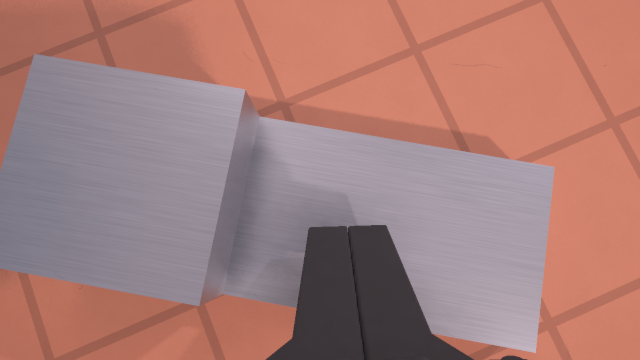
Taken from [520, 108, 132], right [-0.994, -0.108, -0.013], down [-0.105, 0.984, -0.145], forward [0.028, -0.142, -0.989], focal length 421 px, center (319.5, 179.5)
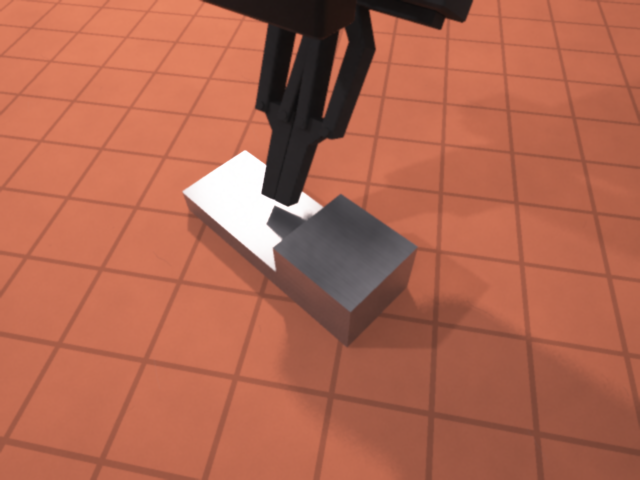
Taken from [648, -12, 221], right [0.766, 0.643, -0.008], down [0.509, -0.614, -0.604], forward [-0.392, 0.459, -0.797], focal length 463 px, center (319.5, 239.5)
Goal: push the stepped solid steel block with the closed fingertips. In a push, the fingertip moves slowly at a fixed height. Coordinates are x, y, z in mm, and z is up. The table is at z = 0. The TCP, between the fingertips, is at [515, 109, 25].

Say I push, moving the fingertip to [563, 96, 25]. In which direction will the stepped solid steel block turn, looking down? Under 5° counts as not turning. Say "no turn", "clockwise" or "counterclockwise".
no turn

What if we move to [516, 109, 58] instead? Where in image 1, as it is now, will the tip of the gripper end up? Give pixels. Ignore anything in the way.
[352, 249]

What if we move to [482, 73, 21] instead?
[482, 126]

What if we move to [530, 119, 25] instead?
[283, 283]

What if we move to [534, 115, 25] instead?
[268, 262]
